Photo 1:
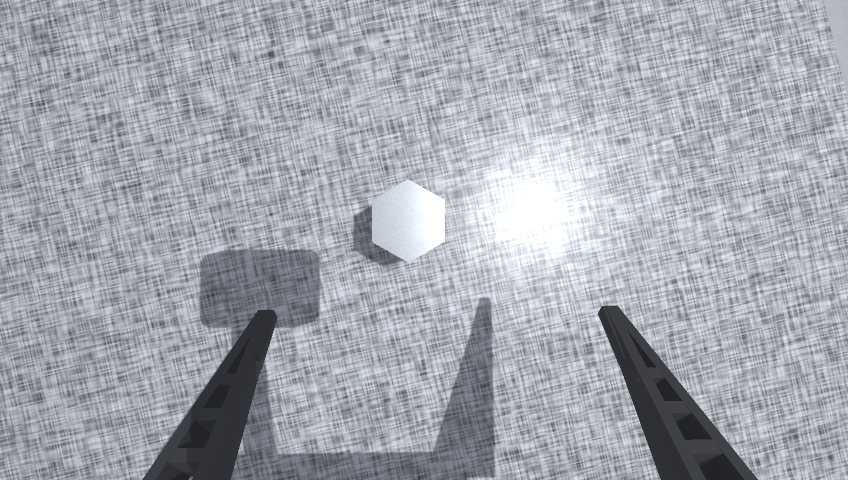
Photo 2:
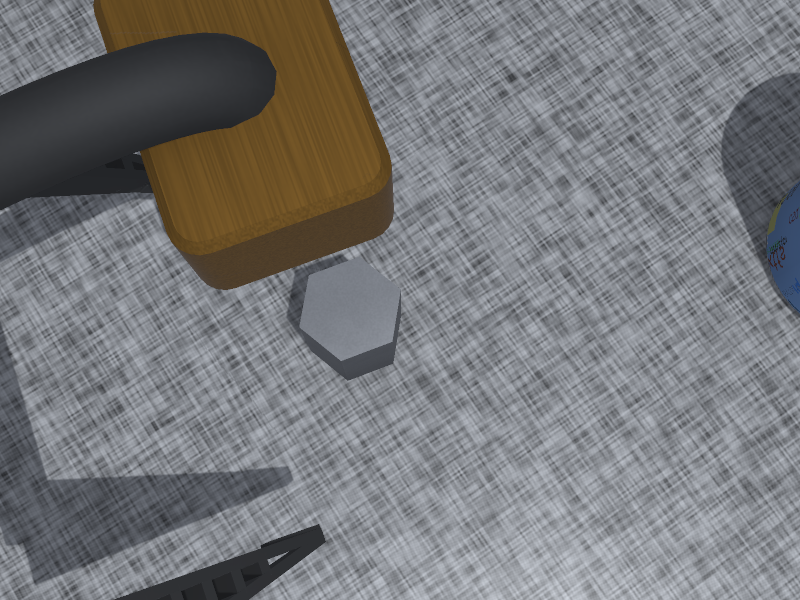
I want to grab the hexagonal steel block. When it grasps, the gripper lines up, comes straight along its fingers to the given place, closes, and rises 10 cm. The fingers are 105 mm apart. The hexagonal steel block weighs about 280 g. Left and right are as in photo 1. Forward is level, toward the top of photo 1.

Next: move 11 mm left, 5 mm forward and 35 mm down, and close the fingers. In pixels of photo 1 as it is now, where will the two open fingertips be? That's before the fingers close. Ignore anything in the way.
(281, 286) and (532, 283)

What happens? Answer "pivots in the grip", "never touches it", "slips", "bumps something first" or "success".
never touches it
